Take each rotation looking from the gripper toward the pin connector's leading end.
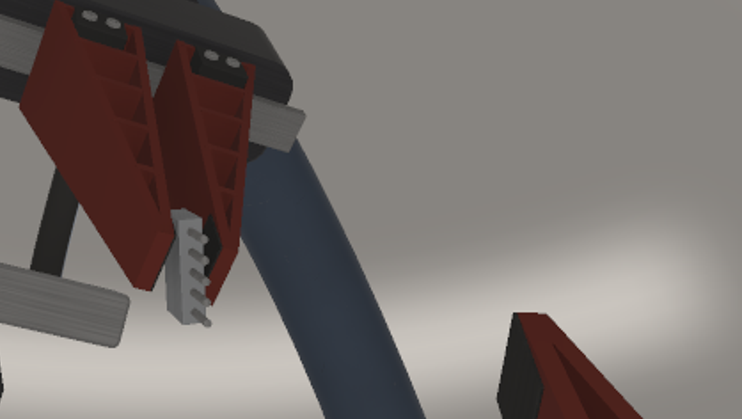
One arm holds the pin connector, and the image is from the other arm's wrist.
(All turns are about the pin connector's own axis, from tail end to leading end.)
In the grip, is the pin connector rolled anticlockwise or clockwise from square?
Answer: Clockwise
